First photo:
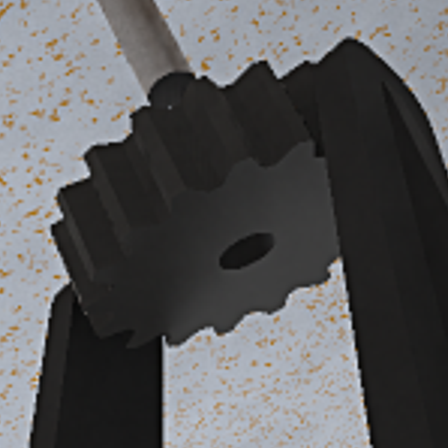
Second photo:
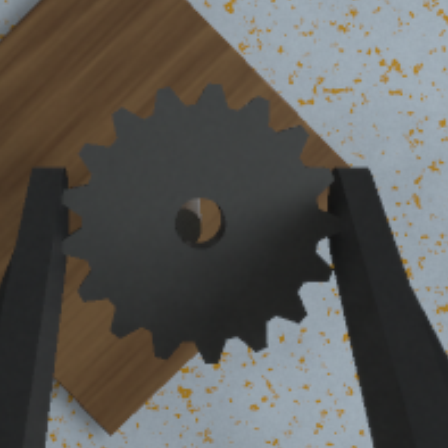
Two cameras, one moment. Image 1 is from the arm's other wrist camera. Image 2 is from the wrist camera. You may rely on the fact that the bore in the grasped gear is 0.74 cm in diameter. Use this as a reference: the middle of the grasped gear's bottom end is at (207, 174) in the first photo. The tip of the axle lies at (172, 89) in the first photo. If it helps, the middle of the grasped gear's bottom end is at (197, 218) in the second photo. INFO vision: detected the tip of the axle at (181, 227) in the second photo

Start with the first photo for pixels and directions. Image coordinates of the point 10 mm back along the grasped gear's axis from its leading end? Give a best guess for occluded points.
(241, 240)
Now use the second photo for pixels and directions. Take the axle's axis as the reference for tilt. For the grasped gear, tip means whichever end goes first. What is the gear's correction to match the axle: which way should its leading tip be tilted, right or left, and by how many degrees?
Right, 2 degrees
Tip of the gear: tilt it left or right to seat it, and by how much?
Right by 2°
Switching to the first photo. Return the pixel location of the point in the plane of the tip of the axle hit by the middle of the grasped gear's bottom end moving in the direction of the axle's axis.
(173, 109)
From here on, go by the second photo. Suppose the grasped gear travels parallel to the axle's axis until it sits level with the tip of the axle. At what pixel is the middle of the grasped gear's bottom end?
(196, 210)
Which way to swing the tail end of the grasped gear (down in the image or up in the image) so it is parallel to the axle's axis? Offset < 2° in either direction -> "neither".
down
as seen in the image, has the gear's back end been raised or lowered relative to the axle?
it's been raised.
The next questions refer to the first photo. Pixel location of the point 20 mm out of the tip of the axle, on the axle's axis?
(236, 211)
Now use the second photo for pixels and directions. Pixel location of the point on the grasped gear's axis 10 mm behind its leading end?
(200, 222)
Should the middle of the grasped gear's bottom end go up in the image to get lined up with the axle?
no
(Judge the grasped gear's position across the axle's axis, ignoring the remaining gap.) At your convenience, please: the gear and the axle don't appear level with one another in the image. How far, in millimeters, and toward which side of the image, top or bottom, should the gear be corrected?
Toward the bottom, 2.9 mm
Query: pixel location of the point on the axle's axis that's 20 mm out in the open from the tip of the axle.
(180, 245)
